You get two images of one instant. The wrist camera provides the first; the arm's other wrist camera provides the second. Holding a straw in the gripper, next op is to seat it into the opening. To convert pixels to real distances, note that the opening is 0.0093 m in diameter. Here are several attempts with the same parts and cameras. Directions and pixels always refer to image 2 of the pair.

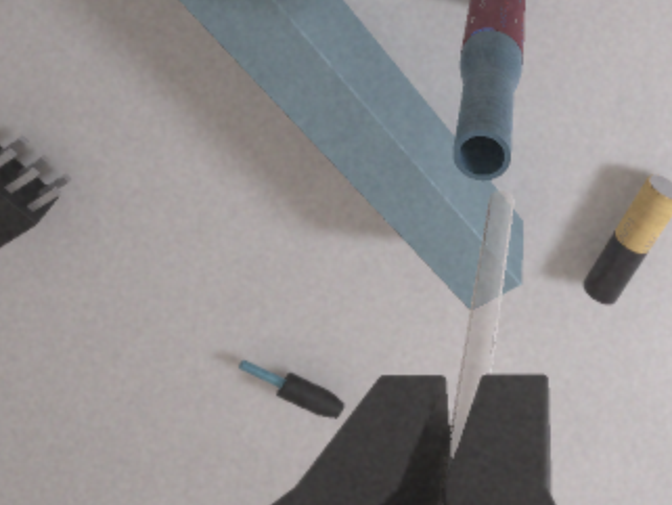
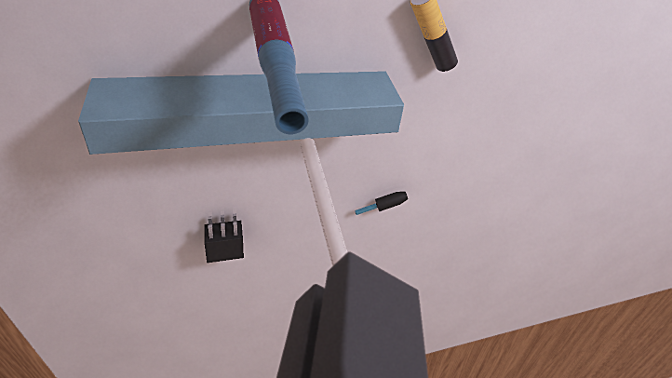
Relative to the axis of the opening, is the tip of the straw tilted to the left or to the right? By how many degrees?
left, 1°

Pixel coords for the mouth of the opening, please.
[292, 121]

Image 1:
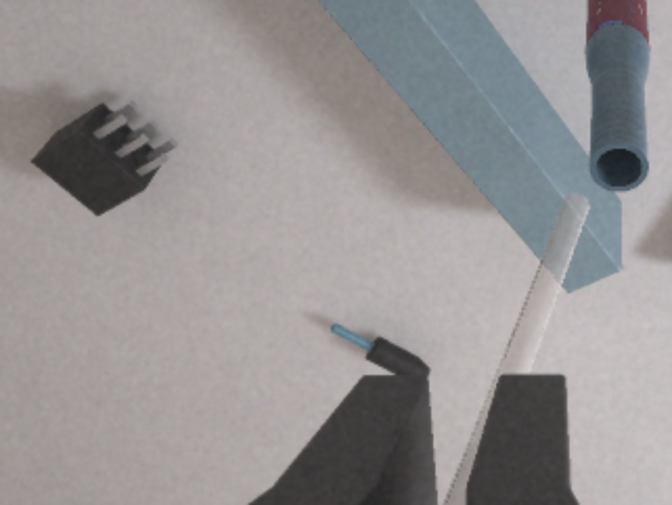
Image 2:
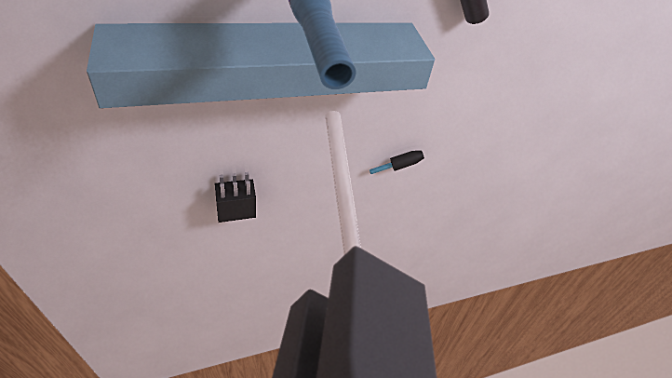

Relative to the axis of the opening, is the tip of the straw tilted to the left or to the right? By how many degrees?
right, 9°

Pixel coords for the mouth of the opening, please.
[338, 75]

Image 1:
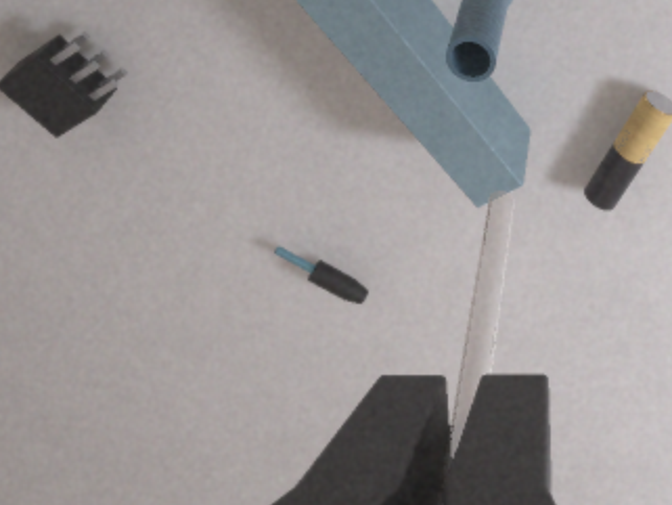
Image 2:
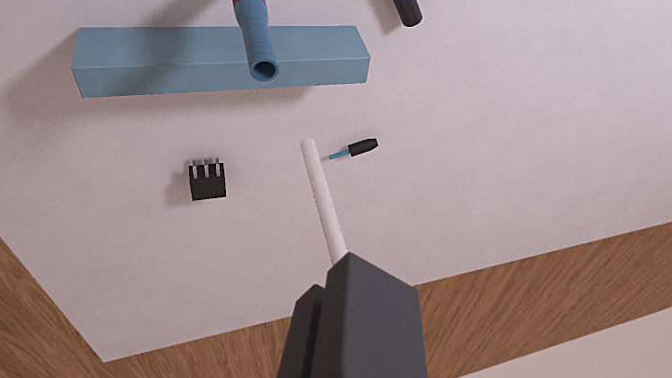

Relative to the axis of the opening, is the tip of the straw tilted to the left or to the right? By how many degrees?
0°

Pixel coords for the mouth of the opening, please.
[264, 70]

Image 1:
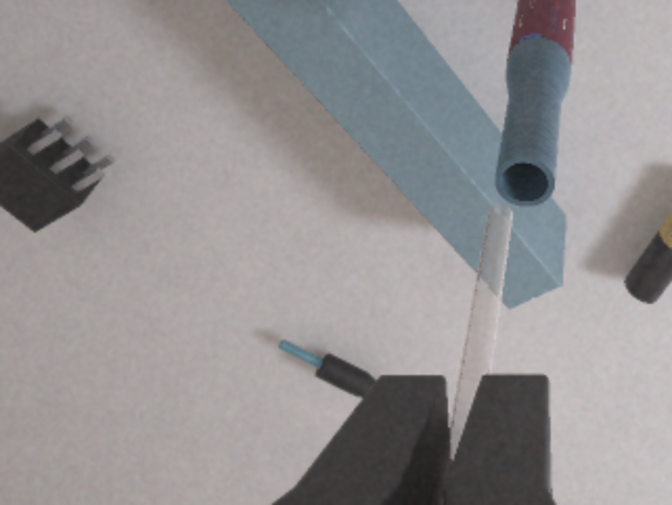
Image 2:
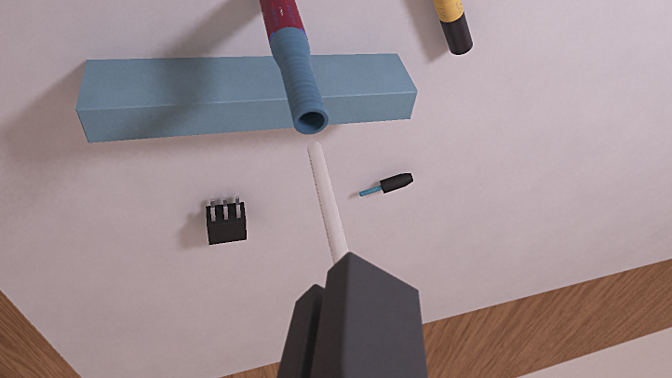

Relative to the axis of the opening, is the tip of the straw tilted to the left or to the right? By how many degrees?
right, 1°

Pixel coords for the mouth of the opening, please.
[311, 121]

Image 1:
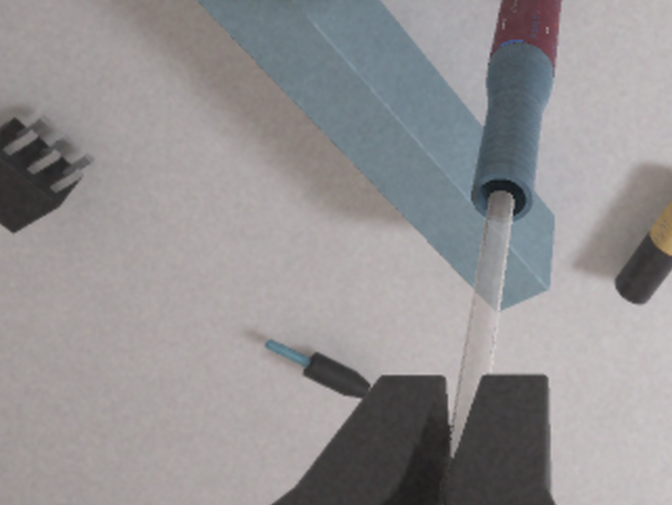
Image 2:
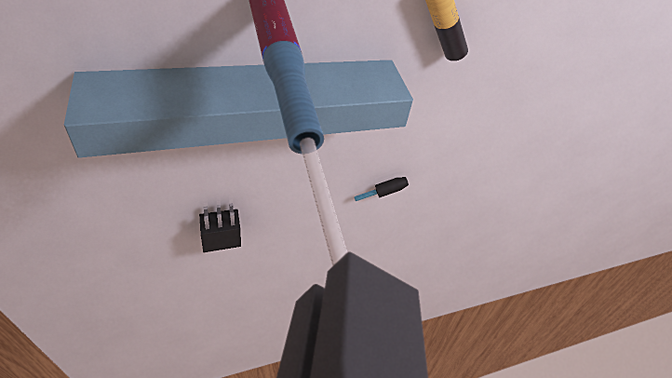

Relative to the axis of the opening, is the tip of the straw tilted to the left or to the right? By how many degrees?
0°

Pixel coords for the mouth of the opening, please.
[306, 141]

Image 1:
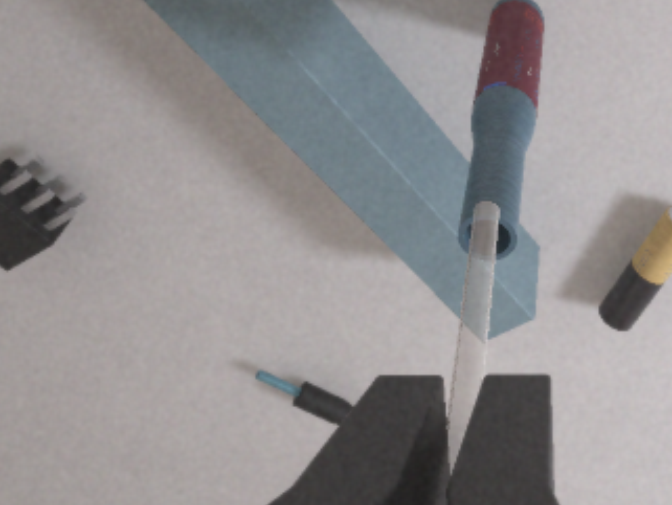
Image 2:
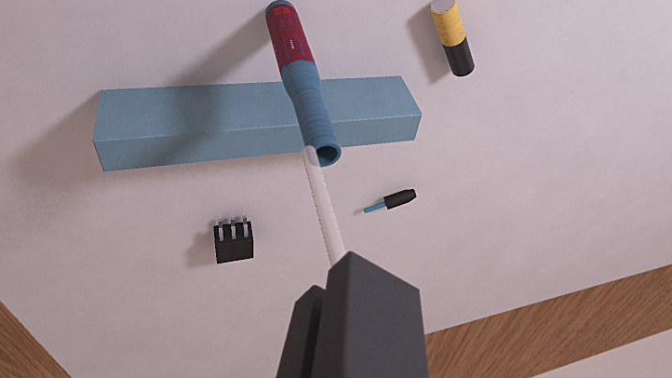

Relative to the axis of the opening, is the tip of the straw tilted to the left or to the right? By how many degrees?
0°

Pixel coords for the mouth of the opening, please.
[324, 155]
